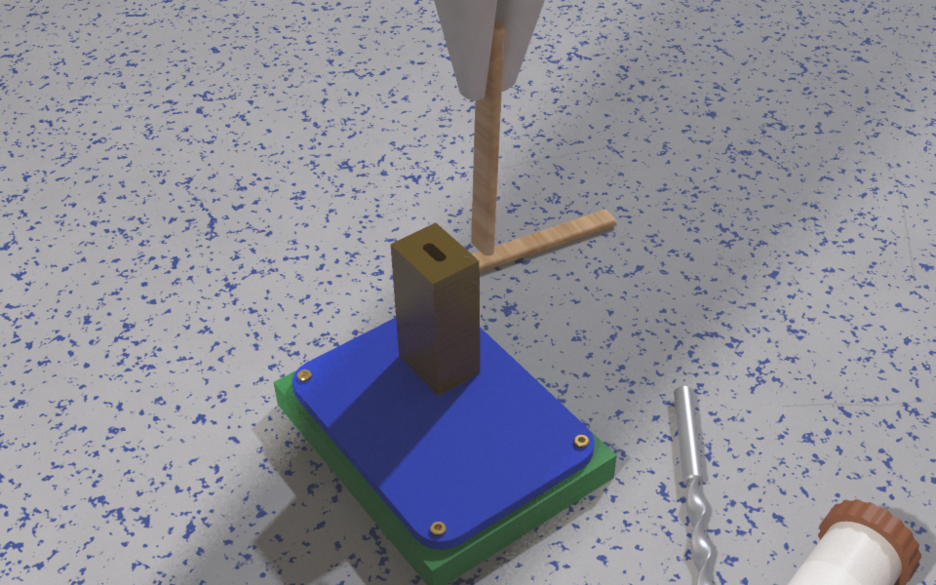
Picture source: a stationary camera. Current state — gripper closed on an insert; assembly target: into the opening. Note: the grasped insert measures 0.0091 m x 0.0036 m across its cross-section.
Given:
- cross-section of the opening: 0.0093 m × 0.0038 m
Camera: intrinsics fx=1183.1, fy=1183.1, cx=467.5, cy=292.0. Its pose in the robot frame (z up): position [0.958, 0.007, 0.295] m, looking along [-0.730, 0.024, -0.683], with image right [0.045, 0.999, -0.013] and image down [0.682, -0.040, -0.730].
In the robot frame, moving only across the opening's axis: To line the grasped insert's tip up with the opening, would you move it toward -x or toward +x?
-x
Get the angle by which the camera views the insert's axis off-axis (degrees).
51°
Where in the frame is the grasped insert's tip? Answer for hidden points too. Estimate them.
(482, 248)
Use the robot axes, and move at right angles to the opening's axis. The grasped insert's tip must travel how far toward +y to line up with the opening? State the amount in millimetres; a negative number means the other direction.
-14.0
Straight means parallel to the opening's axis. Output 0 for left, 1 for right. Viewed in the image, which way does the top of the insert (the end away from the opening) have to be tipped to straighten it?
0
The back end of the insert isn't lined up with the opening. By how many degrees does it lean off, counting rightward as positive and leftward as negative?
+2°
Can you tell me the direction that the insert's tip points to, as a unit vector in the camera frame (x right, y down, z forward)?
[-0.02, 0.75, 0.66]
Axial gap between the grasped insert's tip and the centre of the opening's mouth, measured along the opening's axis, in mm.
6.9 mm
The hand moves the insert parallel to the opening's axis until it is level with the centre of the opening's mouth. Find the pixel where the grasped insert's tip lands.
(482, 265)
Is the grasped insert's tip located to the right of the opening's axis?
Yes
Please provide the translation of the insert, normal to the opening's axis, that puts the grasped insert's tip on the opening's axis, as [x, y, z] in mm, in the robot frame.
[-6.8, -14.0, 0.0]
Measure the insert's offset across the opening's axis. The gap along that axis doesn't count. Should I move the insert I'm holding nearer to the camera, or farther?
I should move it farther.
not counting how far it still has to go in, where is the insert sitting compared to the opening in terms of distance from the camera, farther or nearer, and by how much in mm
nearer, 6.5 mm
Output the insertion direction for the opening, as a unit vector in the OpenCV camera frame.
[0.01, 0.73, 0.68]
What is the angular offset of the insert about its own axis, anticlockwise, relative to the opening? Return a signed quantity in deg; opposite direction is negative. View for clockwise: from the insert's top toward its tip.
-2
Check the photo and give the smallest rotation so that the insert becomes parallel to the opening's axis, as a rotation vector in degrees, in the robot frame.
[2, 1, 0]
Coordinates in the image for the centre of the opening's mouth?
(434, 252)
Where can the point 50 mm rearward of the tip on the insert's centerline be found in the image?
(488, 99)
